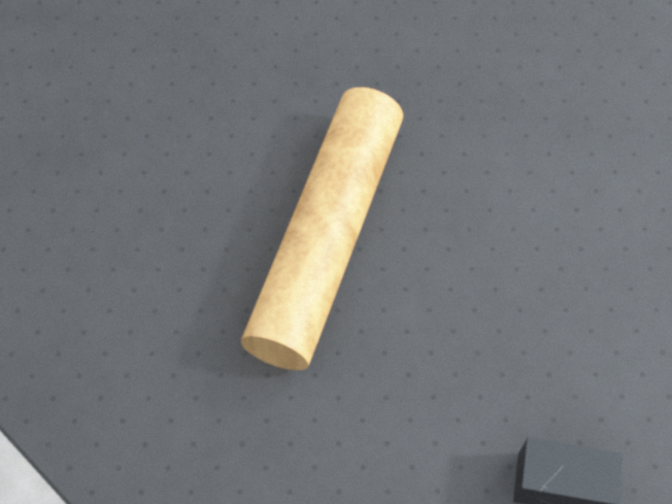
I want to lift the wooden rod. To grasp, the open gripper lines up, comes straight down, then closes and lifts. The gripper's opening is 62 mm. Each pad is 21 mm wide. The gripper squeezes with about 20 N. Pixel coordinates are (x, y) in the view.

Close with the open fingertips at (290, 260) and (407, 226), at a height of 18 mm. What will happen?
A finger hits the wooden rod on the way in.
